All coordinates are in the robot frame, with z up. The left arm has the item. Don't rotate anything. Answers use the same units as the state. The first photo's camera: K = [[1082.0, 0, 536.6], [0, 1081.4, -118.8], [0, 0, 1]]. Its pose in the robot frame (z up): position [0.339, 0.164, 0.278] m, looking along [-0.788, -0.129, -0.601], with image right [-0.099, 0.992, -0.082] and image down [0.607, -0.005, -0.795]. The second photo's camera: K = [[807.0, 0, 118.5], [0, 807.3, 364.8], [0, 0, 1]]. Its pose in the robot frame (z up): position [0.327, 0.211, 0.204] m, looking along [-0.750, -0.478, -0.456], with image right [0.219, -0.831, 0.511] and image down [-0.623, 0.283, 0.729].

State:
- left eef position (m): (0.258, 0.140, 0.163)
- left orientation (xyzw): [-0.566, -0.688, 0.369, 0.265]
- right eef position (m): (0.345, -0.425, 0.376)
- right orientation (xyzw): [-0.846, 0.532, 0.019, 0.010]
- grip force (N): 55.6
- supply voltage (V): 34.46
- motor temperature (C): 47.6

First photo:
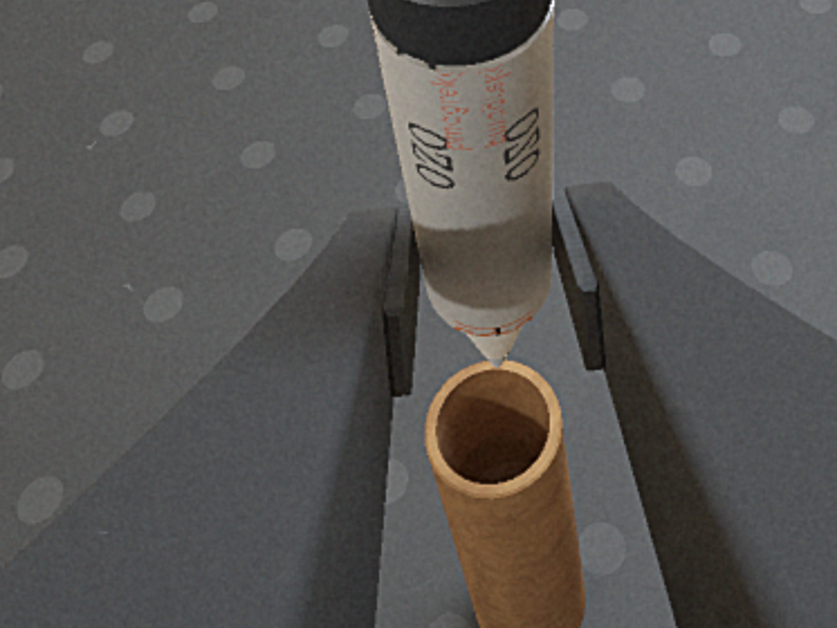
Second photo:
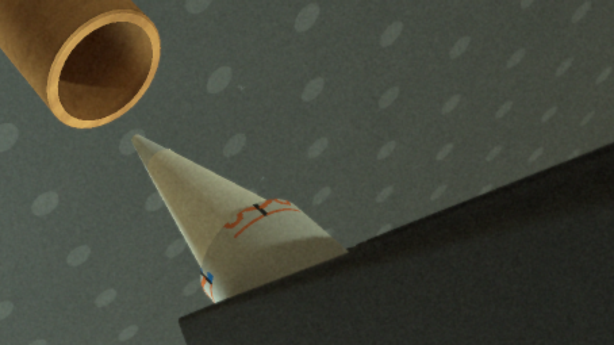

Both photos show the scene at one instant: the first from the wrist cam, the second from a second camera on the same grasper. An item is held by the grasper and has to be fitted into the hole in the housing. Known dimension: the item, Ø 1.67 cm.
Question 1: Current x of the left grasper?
0.258
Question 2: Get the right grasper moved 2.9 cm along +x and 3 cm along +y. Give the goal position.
(0.374, -0.395, 0.376)
